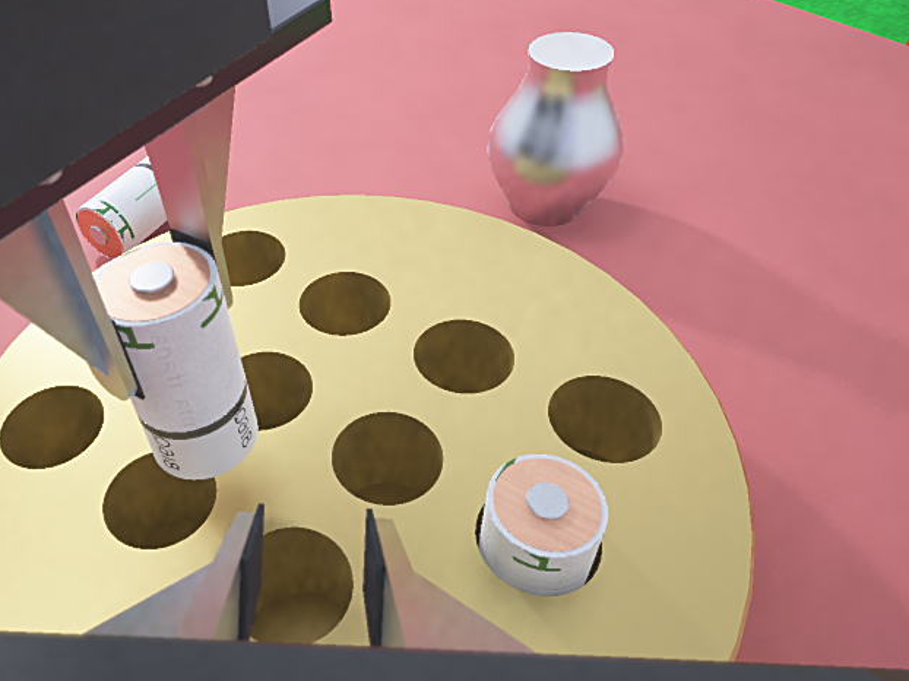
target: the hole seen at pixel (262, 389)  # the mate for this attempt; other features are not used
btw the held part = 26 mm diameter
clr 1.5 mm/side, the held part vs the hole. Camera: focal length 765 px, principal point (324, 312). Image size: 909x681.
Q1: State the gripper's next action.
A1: Tilt the held part's rear end 3° toward the viewer, pivoting on its tip. Move the held part 17.0 mm to the right and 23.2 mm away from the viewer. Then slide it straight in.
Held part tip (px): (205, 436)
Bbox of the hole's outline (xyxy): [211, 351, 312, 430]
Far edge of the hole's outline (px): (252, 353)
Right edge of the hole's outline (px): (311, 377)
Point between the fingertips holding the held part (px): (170, 349)
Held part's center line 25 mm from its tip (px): (181, 366)
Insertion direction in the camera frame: [0.06, 0.71, 0.70]
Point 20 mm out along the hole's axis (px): (253, 341)
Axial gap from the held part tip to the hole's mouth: 15.3 mm
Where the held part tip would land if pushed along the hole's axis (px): (215, 471)
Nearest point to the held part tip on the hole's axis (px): (255, 353)
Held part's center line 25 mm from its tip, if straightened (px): (186, 368)
